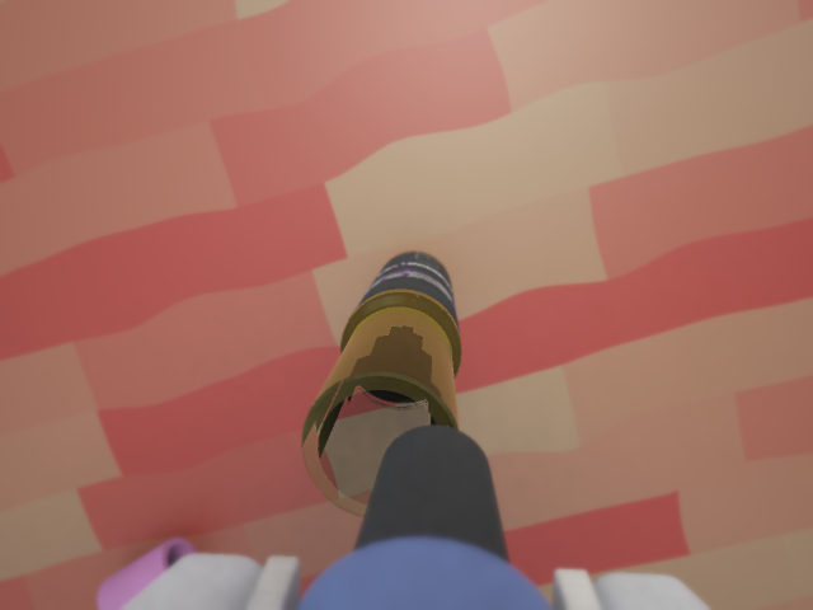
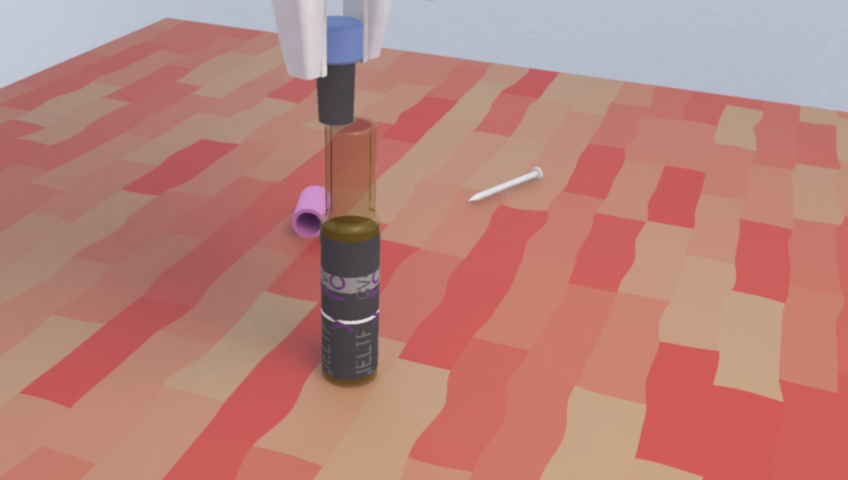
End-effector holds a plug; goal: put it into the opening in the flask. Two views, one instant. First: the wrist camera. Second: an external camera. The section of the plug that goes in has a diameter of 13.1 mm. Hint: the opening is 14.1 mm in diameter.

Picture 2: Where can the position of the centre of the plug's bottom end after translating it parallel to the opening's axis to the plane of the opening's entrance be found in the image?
(336, 128)
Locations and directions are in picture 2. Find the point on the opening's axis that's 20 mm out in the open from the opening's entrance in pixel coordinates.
(351, 68)
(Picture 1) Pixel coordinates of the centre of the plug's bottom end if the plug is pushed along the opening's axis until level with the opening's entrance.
(435, 462)
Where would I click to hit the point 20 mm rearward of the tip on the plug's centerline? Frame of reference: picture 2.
(335, 62)
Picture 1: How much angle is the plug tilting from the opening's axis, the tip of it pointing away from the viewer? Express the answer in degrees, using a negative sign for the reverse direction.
-2
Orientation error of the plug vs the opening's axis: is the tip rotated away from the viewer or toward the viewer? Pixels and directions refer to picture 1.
toward
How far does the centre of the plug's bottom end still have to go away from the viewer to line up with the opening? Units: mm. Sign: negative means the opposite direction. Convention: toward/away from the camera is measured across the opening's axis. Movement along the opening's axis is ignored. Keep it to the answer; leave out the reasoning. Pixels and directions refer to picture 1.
-1
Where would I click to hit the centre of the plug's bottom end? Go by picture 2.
(336, 120)
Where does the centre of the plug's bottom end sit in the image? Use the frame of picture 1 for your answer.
(435, 475)
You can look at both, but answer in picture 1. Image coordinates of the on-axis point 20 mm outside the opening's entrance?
(354, 572)
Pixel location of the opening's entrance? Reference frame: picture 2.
(350, 124)
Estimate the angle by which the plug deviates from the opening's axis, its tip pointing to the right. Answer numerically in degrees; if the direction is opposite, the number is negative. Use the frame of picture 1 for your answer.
1
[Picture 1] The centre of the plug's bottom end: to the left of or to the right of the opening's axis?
right
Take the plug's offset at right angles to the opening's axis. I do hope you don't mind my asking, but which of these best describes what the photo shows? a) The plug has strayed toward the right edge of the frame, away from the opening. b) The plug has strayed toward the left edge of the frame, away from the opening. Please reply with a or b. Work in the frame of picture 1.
a
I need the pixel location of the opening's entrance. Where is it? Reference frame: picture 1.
(380, 449)
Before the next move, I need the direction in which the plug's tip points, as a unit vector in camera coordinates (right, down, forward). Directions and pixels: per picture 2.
[-0.02, 0.91, 0.41]
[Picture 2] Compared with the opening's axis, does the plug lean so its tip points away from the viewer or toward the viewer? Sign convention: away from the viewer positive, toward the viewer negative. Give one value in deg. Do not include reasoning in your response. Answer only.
-3
